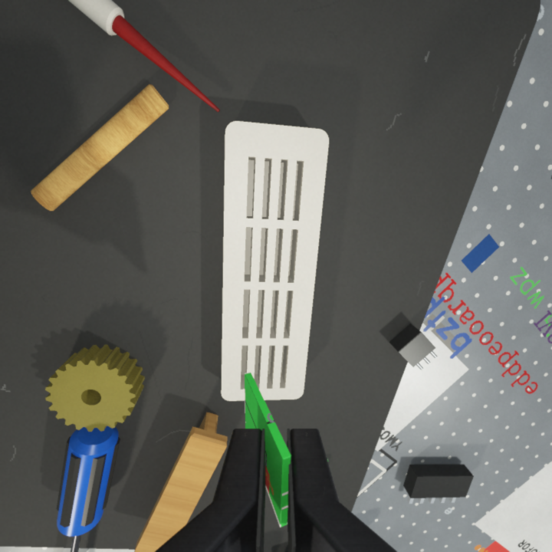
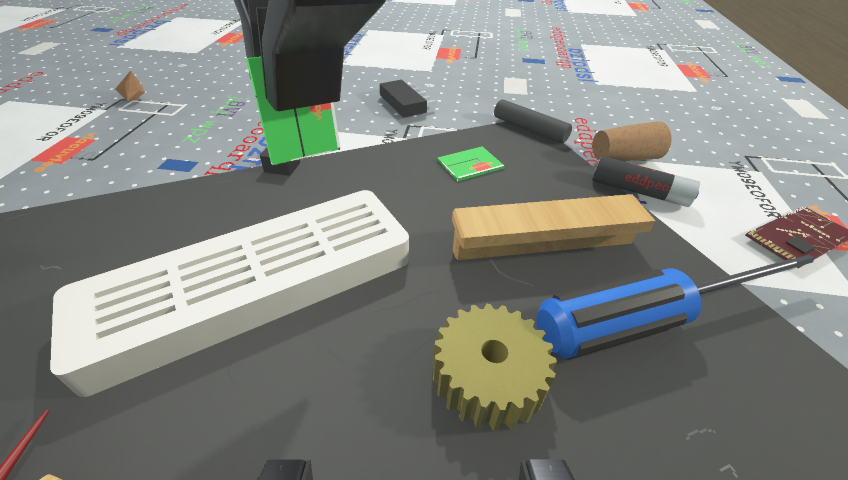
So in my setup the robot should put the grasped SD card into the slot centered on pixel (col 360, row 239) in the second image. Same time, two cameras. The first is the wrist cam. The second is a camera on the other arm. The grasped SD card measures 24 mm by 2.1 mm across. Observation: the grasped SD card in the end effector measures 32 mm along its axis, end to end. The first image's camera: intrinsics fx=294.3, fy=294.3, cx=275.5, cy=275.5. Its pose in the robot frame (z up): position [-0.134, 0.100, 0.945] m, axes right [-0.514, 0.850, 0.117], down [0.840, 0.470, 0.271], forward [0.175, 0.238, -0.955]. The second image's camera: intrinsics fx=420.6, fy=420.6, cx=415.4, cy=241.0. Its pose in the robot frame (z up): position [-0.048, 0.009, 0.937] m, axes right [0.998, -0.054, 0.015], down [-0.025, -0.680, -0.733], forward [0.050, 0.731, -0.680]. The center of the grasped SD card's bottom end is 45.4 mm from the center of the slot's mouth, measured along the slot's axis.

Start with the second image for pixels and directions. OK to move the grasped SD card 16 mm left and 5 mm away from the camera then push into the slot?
Not yet. That move goes the wrong way. Tilt the grasped SD card's tail end 15° toward the camera, pivoting on its leading end. Roll it 3° clockwise, as seen from its tail end. Shift the grasped SD card 16 mm right and 5 mm away from the camera. Then slide it straight in.
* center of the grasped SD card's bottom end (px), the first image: (247, 401)
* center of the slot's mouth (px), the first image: (244, 367)
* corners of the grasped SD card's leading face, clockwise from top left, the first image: (244, 373), (250, 371), (251, 428), (245, 429)
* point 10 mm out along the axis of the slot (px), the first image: (244, 379)
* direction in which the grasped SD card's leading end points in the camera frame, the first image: [-0.37, -0.32, 0.87]
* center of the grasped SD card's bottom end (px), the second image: (307, 156)
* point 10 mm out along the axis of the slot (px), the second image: (359, 221)
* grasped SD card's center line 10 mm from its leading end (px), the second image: (301, 126)
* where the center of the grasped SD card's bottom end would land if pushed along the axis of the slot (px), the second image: (324, 252)
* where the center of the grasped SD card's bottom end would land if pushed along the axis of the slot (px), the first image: (245, 338)

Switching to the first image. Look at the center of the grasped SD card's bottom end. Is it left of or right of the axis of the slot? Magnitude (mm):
right, 1 mm

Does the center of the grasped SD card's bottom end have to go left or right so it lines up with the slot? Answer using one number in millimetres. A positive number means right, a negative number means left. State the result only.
-1
